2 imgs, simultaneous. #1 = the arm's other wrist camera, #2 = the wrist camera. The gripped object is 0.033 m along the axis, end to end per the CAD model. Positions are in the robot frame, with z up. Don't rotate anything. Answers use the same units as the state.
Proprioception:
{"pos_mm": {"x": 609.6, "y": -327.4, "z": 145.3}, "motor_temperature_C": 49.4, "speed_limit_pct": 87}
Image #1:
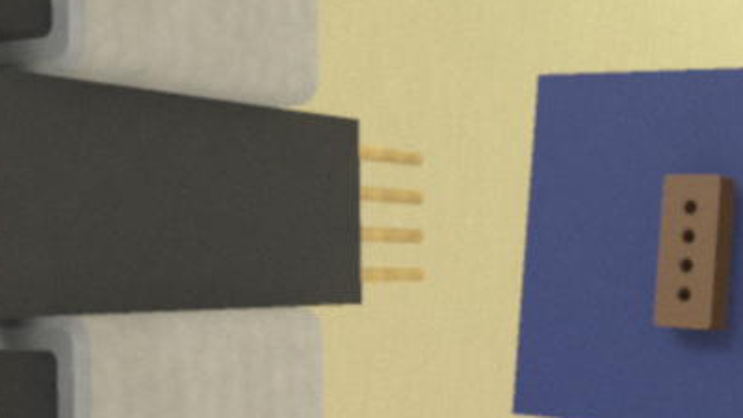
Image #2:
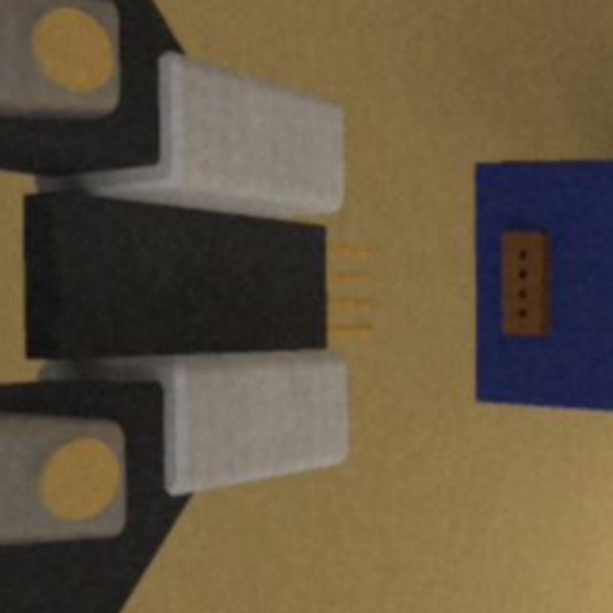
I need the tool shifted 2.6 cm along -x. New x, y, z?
{"x": 583.6, "y": -327.4, "z": 145.3}
